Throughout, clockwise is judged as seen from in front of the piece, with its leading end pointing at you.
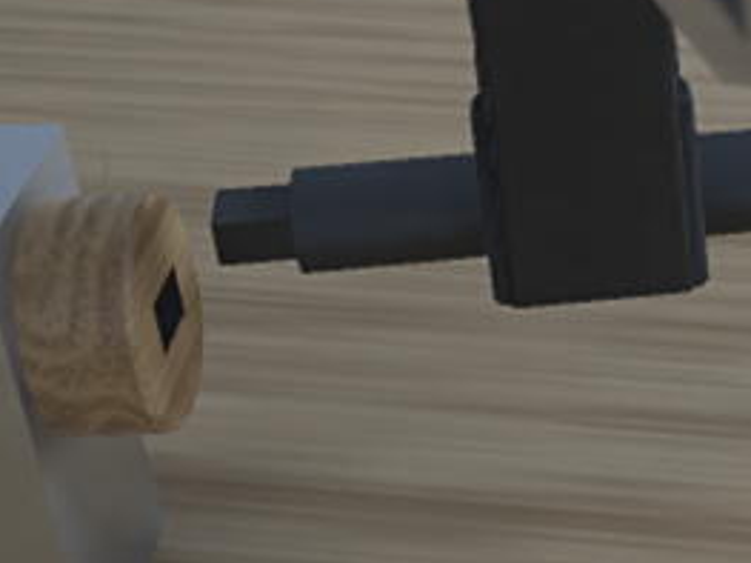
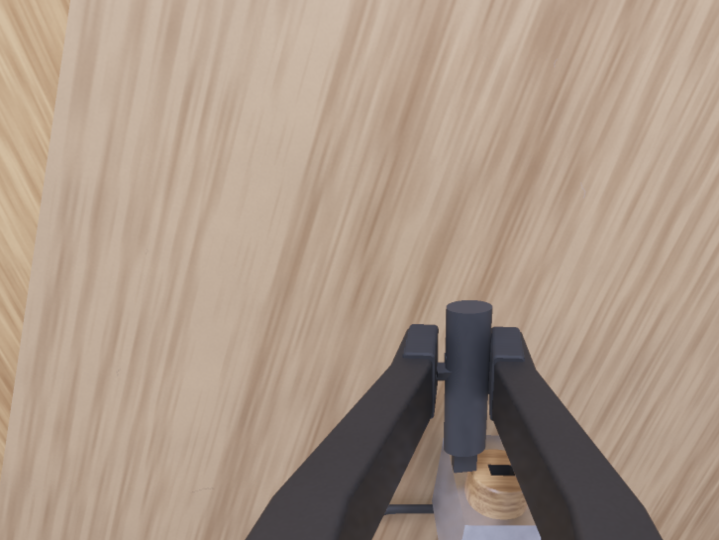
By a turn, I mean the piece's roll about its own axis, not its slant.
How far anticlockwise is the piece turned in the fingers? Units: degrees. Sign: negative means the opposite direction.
-11
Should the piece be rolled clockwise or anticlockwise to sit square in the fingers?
anticlockwise
